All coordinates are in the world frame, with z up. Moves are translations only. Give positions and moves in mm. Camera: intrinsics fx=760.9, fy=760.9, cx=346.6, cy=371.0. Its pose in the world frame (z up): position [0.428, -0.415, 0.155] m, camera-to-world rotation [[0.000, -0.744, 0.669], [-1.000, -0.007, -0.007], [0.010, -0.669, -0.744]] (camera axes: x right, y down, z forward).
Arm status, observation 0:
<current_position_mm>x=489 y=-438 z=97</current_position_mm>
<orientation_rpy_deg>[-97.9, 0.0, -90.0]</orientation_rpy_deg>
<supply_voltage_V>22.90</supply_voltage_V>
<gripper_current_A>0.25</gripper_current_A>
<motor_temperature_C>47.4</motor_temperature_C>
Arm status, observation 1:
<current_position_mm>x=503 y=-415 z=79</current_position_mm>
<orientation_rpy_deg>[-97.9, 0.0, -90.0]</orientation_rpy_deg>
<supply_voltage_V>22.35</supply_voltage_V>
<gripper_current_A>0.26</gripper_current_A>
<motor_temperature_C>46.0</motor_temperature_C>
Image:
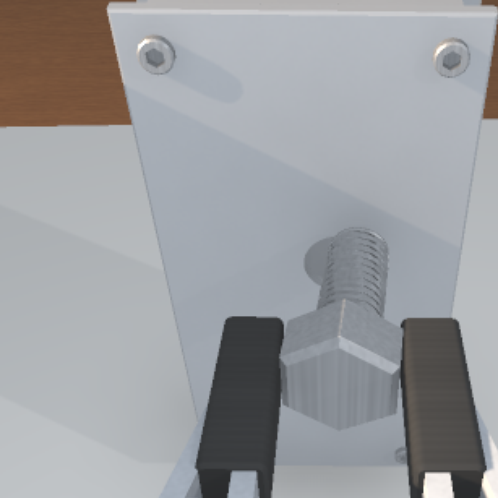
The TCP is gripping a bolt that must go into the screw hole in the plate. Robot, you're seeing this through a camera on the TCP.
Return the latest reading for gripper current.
0.26 A

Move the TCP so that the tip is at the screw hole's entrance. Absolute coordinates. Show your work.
Now at x=503 y=-415 z=79
Move by x=3 y=3 z=-5
x: 503 + 3 = 506
y: -415 + 3 = -412
z: 79 - 5 = 74
Answer: x=506 y=-412 z=74
